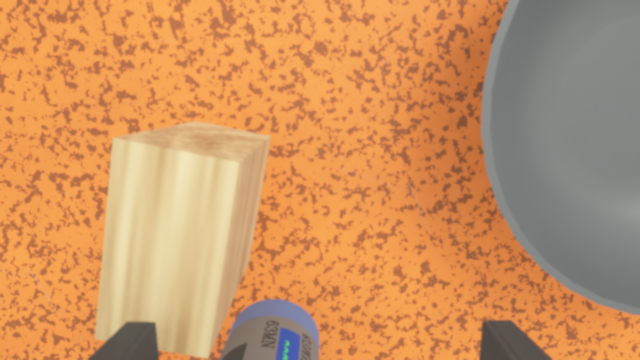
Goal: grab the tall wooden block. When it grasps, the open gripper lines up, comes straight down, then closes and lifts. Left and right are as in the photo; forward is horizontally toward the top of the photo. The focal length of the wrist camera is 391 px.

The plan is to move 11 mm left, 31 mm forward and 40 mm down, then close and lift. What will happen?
A finger hits the tall wooden block on the way in.

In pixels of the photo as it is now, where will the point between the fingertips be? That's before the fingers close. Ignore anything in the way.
(290, 210)

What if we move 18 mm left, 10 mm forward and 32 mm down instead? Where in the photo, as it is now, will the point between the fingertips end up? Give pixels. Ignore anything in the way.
(268, 273)

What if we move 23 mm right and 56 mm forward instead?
(408, 160)

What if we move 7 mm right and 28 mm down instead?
(339, 302)

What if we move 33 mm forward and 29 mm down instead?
(319, 213)
